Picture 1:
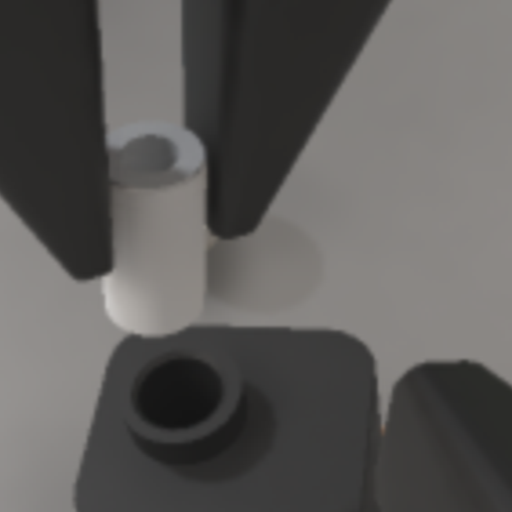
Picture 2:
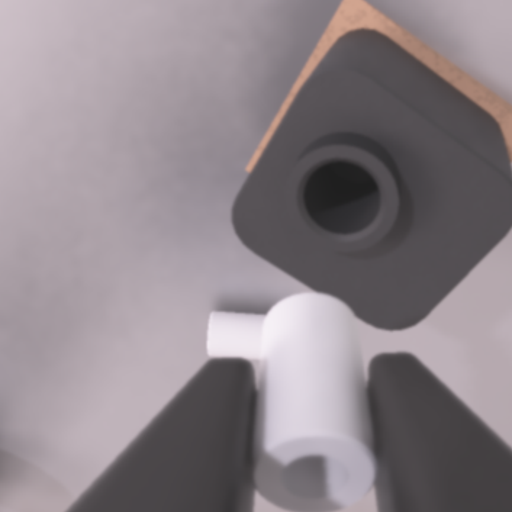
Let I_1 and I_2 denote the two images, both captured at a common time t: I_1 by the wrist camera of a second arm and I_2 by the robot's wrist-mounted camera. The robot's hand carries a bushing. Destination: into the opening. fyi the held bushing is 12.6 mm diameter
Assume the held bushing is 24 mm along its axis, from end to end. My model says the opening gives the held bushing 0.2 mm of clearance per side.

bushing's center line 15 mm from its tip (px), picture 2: (312, 415)
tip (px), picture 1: (154, 299)
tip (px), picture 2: (310, 332)

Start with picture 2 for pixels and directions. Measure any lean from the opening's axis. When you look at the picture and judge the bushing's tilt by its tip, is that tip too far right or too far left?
The tip is too far left.

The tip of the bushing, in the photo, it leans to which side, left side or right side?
left
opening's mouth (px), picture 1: (179, 389)
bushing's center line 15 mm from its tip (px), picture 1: (151, 211)
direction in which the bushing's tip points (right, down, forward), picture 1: [0.06, 0.68, 0.73]
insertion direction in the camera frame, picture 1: [0.25, 0.62, 0.75]
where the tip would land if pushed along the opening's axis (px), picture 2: (340, 234)

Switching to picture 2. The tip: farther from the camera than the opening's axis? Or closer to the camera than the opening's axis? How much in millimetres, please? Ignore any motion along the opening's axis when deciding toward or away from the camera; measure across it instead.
5.8 mm farther

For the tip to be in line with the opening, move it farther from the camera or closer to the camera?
closer
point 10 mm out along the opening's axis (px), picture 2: (331, 229)
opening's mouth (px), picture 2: (341, 201)
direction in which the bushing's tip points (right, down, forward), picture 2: [-0.04, -0.59, 0.81]
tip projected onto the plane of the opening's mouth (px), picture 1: (193, 419)
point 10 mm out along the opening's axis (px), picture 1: (165, 350)
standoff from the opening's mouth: 28.2 mm
